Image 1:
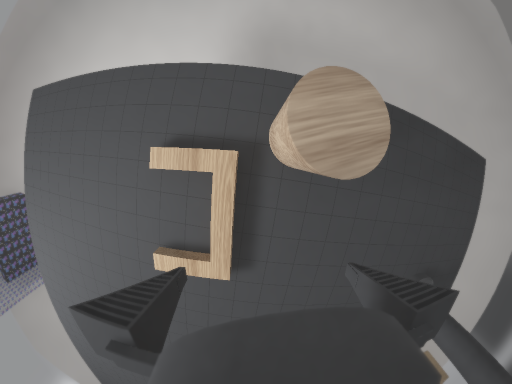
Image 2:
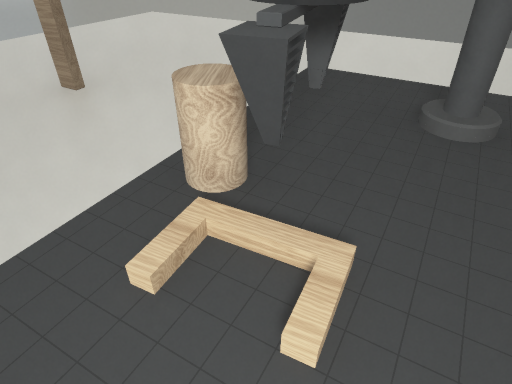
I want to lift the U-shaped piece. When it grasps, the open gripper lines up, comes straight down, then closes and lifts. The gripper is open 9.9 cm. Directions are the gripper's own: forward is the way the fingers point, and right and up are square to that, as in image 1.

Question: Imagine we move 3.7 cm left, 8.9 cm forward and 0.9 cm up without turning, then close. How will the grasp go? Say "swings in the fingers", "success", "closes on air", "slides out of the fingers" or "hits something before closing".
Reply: success

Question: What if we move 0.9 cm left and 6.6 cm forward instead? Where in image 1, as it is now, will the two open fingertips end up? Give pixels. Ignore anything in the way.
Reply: [198, 234] and [307, 233]

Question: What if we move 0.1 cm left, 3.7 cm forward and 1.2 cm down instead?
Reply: [199, 261] and [323, 259]
